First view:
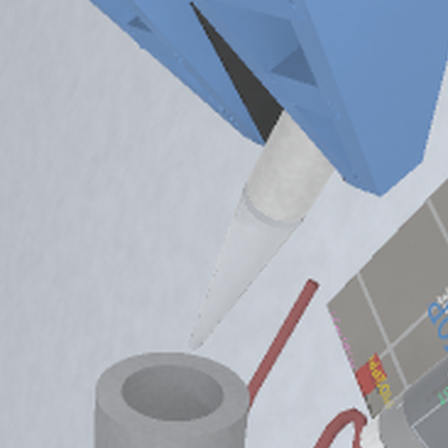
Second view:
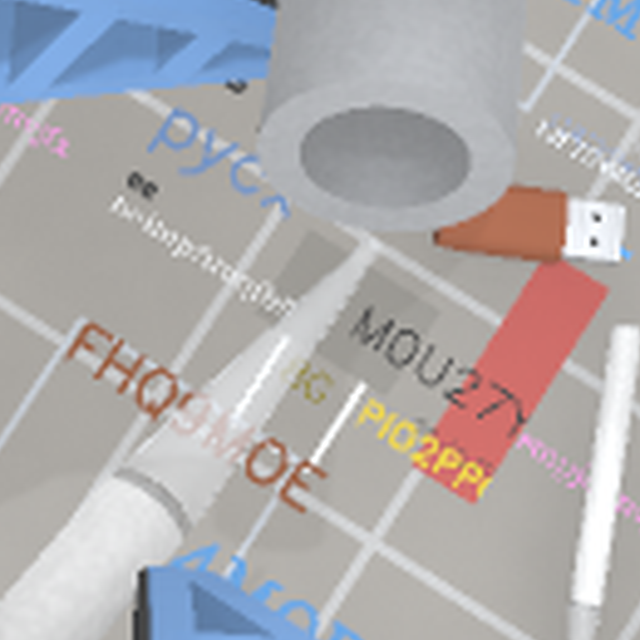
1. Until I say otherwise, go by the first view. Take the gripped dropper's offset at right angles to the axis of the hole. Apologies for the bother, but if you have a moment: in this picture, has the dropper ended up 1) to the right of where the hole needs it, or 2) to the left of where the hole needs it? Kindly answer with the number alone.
1
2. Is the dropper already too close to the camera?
No
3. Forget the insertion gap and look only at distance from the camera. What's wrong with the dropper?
Too far from the camera.
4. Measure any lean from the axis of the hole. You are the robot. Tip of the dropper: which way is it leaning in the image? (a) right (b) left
b
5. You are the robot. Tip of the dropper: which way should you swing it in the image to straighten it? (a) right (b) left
a
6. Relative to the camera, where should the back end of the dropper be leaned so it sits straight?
Away from the camera
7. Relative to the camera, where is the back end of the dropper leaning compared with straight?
Toward the camera
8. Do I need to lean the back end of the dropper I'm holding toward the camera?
No.
